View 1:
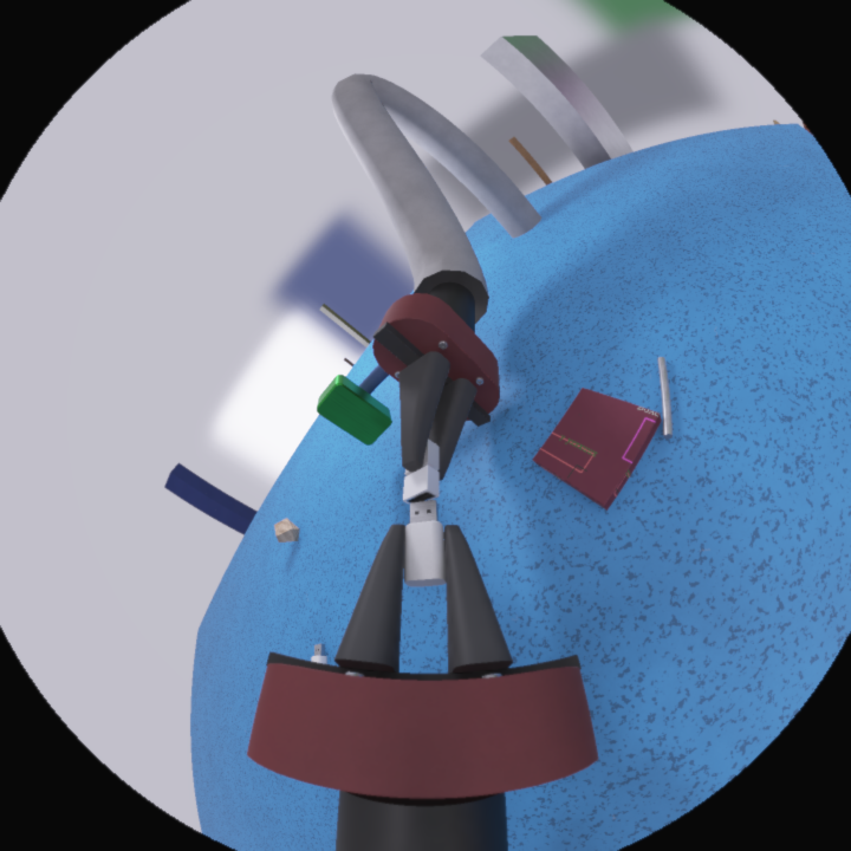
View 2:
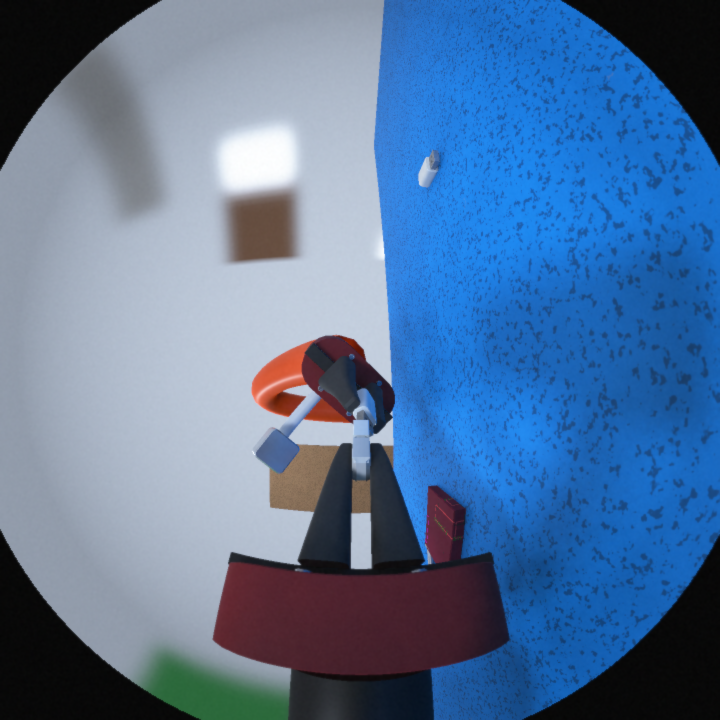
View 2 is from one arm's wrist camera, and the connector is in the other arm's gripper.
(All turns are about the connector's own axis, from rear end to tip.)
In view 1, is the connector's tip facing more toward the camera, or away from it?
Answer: away
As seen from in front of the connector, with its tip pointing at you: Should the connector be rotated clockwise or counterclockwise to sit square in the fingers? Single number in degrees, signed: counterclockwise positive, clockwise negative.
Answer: +14
